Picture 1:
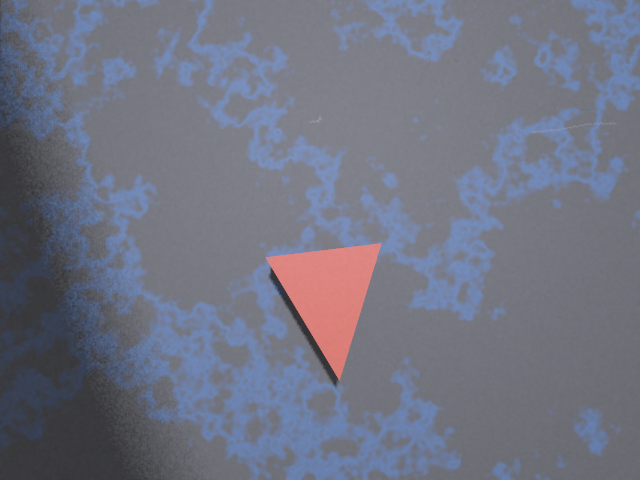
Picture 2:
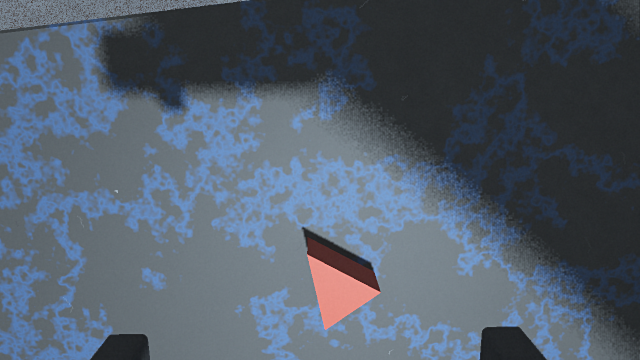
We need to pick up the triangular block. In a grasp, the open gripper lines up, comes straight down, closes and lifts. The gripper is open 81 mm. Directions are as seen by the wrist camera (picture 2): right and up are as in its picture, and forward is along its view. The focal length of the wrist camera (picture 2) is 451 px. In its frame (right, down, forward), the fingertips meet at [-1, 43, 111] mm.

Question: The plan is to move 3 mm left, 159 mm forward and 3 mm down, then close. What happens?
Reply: It's held firmly, and lifts cleanly.
